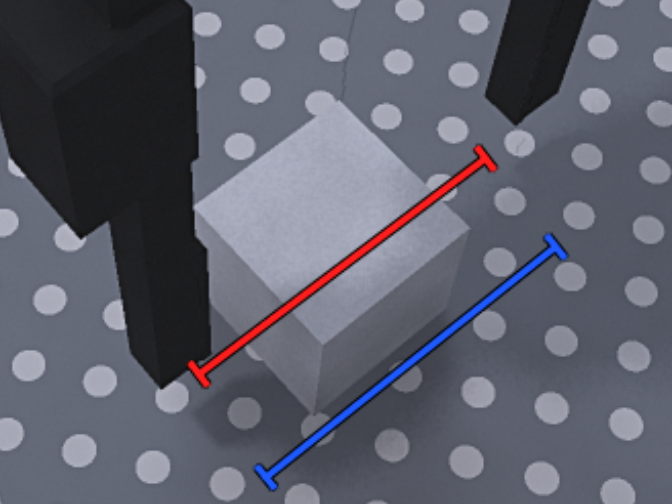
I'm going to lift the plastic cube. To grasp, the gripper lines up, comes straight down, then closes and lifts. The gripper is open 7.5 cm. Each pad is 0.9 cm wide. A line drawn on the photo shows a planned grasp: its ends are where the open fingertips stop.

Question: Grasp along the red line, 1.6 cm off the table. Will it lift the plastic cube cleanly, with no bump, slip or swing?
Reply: Yes
